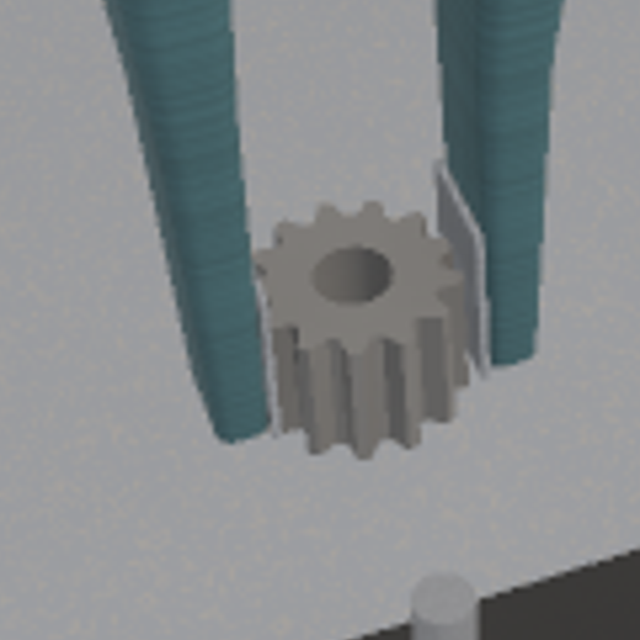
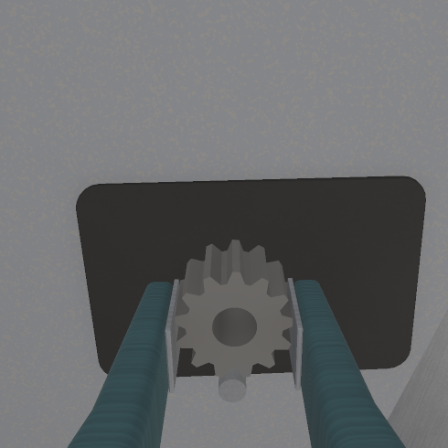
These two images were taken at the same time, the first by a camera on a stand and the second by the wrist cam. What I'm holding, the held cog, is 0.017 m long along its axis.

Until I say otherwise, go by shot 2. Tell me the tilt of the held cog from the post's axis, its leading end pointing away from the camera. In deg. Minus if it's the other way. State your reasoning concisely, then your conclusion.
Leading end at [234, 290]
10 mm back along its center line: [234, 310]
If it were straight, that would be at [234, 310]
The difference has a component of 0.0 px toward the camera
At about 4.02 px/mm, that's 0.0 / 4.02 = 0.0 mm
Its back end leans asin(0.0 / 10) = 0° that way
So: 0

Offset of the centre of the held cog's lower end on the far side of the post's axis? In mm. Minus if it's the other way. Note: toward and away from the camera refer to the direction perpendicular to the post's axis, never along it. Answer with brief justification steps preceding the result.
Shot 2: leading end at [234, 290], post at [232, 391]
Shot 1: leading end at [361, 379], post at [442, 598]
Let g be the gap along the axis, d the offset away from shot 2's camera, and s the offset to the right in shot 2
s ≈ 0.6 mm
In shot 2 it looks -23.2 mm out along the axis: 0.58 g + 0.81 d = -23.2
In shot 1 it looks 25.8 mm out along the axis: 0.64 g - 0.74 d + 0.21 s = 25.8
Solving: g = 3.8 mm, d = -31.4 mm
So: -31.4

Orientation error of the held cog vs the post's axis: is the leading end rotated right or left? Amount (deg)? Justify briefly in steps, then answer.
Leading end at [234, 290]
10 mm back along its center line: [234, 310]
If it were straight, that would be at [234, 310]
The difference has a component of 0.0 px right
At about 4.57 px/mm, that's 0.0 / 4.57 = 0.0 mm
Its back end leans asin(0.0 / 10) = 0° that way
So: 0°

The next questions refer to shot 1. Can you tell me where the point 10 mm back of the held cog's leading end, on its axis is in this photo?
[356, 320]

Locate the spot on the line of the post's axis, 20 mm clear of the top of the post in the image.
[435, 477]

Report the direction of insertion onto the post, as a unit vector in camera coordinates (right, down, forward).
[0.05, 0.81, 0.59]

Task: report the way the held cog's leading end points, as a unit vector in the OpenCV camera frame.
[0.05, 0.81, 0.59]

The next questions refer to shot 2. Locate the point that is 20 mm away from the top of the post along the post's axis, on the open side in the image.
[232, 442]

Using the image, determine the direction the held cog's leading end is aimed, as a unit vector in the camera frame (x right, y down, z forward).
[-0.05, -0.42, 0.90]

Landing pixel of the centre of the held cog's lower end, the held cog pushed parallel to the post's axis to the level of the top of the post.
[233, 282]

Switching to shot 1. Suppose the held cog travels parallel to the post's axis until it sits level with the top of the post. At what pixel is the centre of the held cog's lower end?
[363, 402]

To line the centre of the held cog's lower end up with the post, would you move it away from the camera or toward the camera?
Toward

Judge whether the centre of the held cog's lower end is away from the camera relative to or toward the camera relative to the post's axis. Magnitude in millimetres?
Away, 30.4 mm

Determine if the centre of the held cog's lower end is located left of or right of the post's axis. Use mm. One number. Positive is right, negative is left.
-7.5
